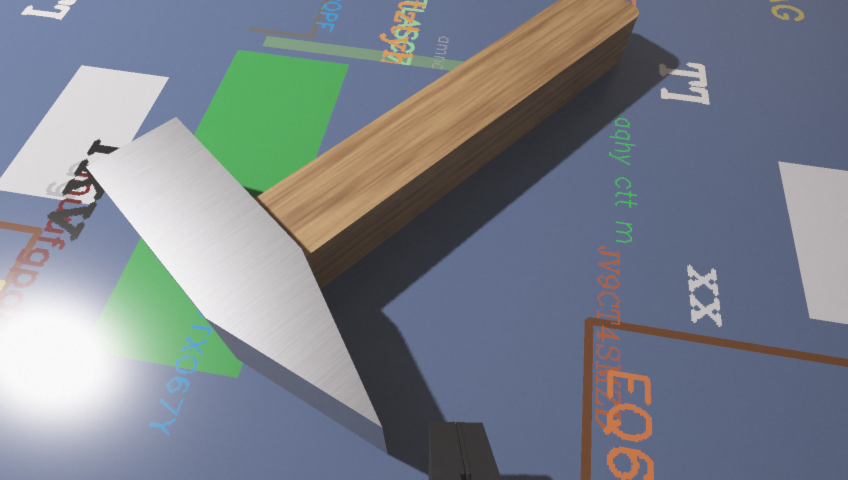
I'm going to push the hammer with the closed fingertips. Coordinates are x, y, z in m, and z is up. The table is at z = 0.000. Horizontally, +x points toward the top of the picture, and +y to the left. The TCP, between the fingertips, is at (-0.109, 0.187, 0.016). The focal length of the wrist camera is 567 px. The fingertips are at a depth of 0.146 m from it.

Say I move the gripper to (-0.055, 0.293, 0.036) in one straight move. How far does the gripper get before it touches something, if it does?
About 0.013 m

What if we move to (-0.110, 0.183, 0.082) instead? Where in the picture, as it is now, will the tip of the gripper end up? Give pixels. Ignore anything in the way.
(509, 389)

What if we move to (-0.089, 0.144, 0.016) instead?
(609, 388)

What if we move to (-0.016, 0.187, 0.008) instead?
(446, 191)
